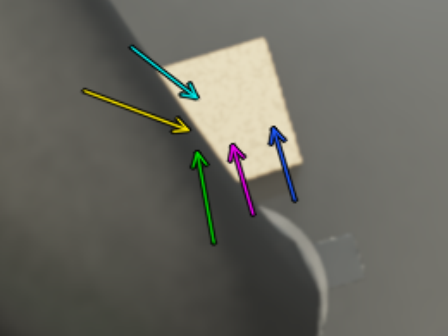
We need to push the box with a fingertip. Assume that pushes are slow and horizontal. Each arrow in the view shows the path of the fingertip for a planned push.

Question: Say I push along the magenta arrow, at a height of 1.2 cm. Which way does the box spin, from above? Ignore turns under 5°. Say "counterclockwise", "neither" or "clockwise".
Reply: neither
